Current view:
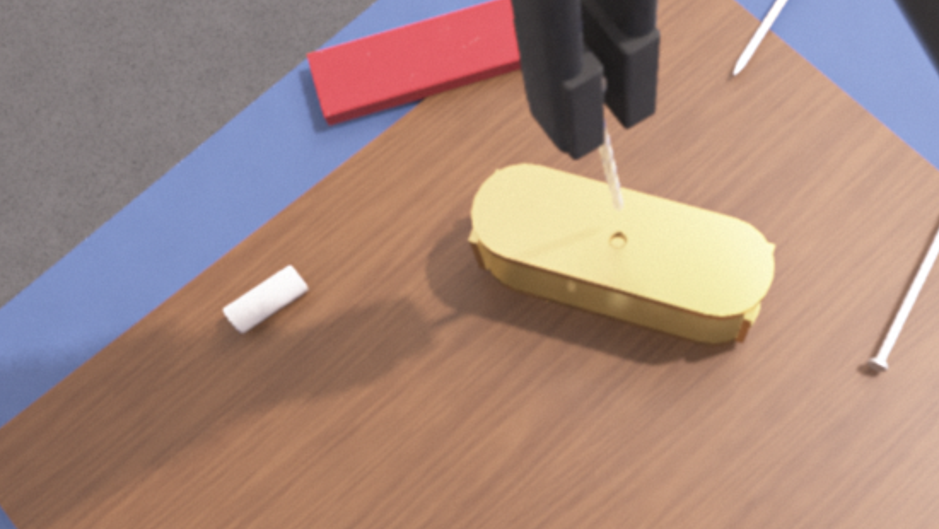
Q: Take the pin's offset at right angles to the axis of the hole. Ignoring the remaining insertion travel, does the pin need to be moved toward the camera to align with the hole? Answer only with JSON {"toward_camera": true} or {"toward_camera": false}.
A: {"toward_camera": true}
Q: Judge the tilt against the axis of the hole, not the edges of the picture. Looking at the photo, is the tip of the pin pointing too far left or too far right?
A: It's pointing too far right.
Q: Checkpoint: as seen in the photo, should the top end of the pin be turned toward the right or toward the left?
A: right
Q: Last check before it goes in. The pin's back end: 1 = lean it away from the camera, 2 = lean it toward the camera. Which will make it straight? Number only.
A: 1
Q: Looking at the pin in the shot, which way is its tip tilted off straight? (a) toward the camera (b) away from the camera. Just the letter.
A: b
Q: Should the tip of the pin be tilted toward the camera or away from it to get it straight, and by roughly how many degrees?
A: Toward the camera, 6°
